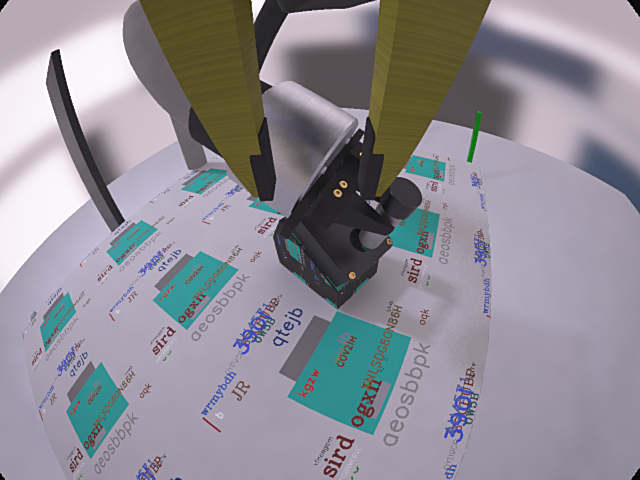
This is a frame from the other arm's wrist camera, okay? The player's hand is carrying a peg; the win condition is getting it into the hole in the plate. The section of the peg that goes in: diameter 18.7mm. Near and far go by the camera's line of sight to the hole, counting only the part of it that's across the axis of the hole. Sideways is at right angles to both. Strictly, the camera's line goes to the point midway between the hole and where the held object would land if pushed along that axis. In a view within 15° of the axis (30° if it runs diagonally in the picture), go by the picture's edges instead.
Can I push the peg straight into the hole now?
No. Tilt the peg's tail end 8° toward the bottom of the picture and 3° away from the viewer, pivoting on its tip. Shift the peg 3.8 mm toward the top of the picture and 9.1 mm away from the viewer. Then push it straight in.
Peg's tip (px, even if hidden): (369, 238)
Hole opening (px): (361, 239)
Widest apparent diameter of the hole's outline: 26 px
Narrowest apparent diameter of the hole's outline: 21 px
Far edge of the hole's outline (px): (369, 233)
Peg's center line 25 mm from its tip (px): (381, 223)
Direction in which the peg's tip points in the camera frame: [-0.18, 0.44, 0.88]
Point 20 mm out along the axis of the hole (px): (372, 230)
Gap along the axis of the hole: 21.5 mm
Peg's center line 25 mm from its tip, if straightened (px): (385, 226)
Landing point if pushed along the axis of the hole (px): (357, 247)
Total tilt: 9°
